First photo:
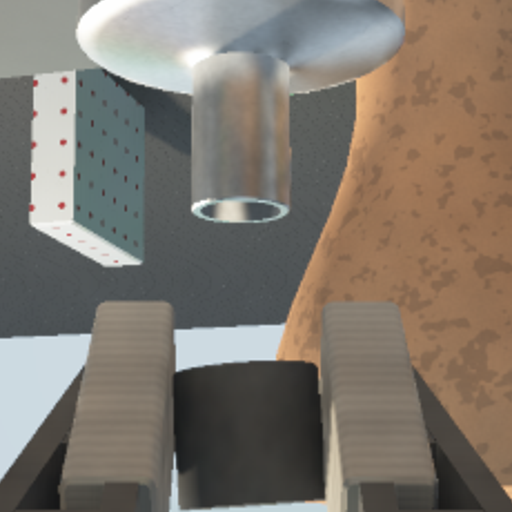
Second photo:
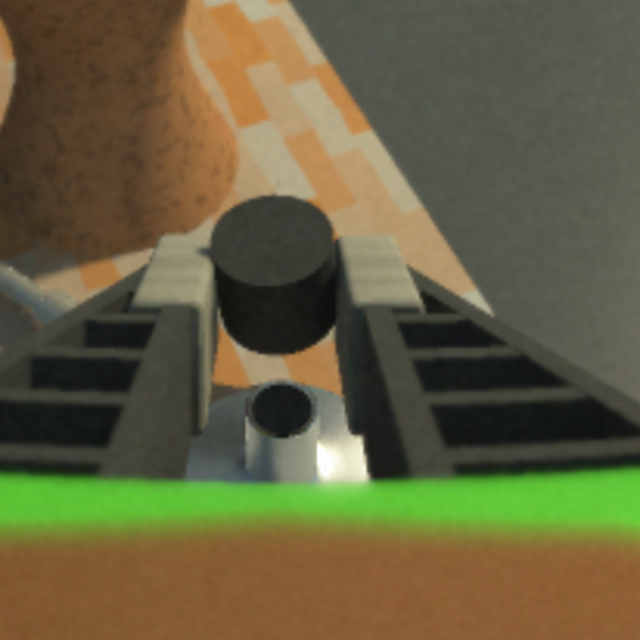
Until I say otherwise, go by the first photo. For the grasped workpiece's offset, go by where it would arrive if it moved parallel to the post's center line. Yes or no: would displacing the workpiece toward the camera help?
Yes

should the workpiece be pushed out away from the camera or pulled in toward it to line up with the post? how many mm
pulled in toward the camera, 5 mm

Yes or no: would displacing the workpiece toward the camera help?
Yes

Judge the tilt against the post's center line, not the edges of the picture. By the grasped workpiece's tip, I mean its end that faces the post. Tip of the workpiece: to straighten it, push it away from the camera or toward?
Away

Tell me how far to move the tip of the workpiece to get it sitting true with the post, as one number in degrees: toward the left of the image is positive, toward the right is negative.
-4°
